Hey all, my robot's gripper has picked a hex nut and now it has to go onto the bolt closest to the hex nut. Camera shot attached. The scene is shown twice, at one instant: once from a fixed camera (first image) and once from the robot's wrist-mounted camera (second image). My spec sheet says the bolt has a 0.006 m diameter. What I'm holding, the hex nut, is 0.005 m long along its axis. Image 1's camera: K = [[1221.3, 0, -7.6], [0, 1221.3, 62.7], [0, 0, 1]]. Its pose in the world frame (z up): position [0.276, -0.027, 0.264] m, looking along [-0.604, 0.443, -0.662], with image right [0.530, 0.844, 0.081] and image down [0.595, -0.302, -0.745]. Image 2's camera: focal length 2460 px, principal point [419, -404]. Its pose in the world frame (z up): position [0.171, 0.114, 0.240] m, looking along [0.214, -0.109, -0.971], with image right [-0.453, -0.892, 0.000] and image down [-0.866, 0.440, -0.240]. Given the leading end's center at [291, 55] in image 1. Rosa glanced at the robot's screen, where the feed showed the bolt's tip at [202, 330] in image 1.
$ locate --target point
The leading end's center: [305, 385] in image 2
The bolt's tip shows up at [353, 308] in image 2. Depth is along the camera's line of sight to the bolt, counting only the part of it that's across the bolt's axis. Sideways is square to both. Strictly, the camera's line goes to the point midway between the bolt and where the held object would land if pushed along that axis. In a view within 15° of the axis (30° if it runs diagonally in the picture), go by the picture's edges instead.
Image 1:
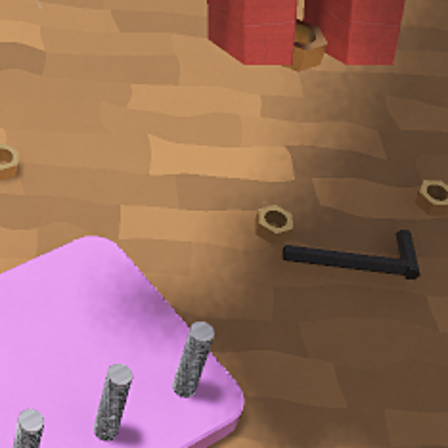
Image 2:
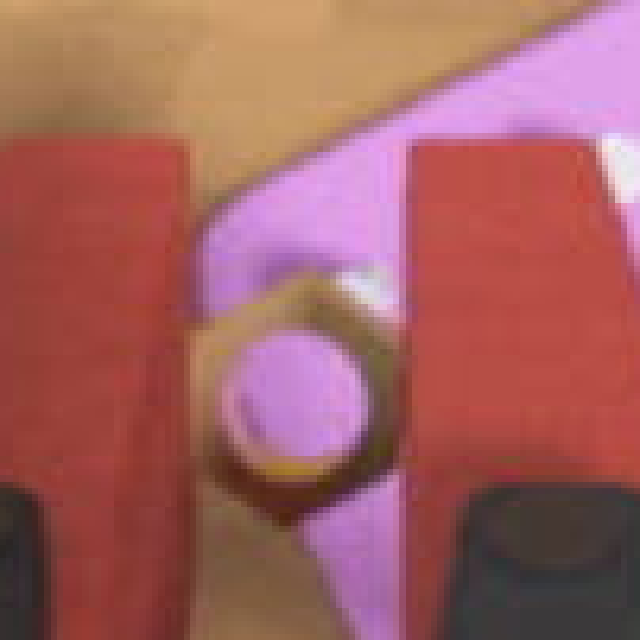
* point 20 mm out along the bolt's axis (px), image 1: [219, 277]
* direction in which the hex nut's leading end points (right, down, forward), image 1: [-0.14, 0.81, 0.58]
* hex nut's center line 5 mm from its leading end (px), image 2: [293, 404]
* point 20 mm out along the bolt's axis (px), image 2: [346, 319]
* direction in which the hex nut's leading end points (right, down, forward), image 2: [0.07, 0.14, 0.99]
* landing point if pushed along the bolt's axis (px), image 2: [353, 309]
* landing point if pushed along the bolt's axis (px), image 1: [202, 330]

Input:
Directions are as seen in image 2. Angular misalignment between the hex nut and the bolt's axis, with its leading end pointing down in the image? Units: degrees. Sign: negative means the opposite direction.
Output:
-6

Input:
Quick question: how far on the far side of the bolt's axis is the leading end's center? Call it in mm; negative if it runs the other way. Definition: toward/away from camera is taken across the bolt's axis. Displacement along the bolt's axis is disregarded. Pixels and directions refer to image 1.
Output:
0

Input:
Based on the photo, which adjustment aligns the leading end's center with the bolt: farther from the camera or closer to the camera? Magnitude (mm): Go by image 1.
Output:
0 mm
